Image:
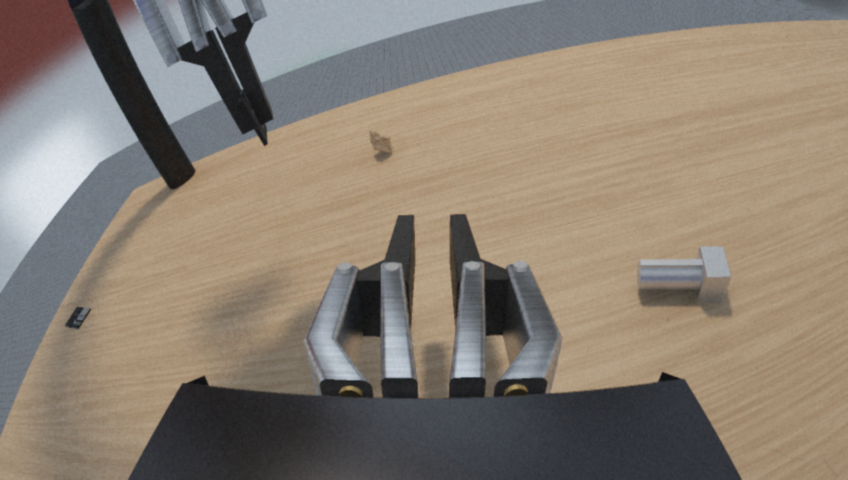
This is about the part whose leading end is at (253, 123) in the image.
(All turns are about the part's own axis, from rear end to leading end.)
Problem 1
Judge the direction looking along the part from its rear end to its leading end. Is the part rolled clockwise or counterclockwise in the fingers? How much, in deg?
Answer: clockwise, 3.9°
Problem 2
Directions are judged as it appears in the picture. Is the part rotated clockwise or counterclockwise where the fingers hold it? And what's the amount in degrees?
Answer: counterclockwise, 3.9°
